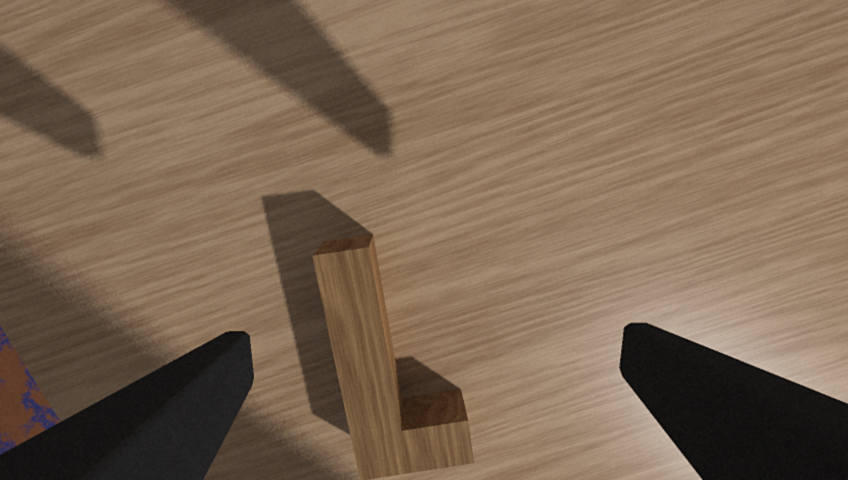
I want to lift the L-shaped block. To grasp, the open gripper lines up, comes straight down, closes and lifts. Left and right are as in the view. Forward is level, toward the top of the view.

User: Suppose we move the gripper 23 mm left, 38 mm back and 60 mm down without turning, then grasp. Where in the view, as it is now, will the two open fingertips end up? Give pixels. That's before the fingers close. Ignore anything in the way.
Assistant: (254, 368) and (497, 362)

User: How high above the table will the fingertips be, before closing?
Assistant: 12 mm

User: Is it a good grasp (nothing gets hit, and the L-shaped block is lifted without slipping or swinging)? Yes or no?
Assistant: Yes
